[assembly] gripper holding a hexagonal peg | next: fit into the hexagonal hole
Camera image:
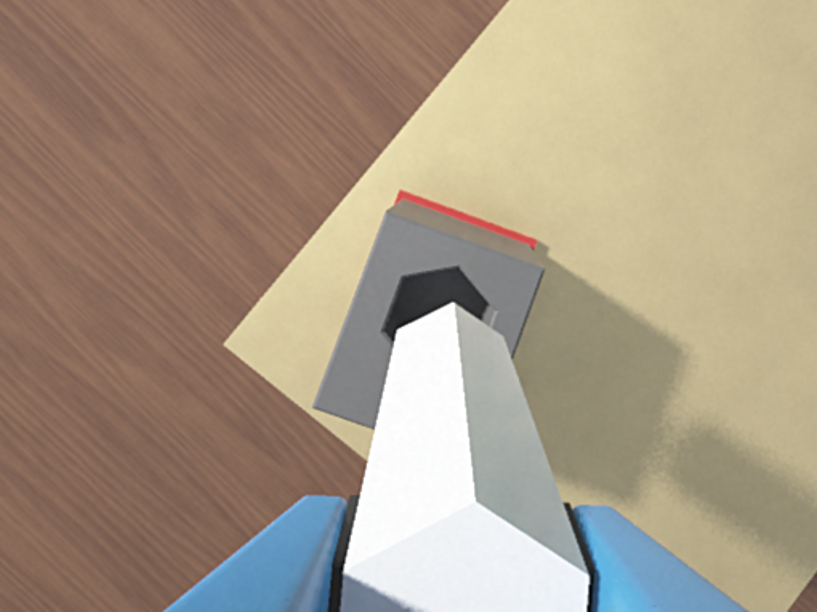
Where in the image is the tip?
[448, 364]

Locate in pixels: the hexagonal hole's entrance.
[439, 321]

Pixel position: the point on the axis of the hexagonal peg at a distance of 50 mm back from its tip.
[452, 439]

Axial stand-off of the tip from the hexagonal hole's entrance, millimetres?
30 mm

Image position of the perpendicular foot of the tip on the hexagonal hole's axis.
[435, 347]

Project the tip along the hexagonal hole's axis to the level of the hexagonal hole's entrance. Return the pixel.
[450, 335]

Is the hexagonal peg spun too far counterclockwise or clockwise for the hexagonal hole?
Counterclockwise

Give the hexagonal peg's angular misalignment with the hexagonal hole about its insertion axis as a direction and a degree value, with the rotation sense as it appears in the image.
anticlockwise 15.3 deg

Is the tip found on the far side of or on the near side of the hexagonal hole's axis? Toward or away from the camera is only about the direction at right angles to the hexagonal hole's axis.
Far side

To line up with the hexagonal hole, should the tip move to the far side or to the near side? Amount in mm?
Near side, 5 mm

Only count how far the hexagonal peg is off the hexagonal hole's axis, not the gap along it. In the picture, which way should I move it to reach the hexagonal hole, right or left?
left

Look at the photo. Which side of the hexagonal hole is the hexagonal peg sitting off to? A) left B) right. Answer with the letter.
B

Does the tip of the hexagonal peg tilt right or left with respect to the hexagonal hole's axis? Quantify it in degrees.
Left, 2.8 degrees
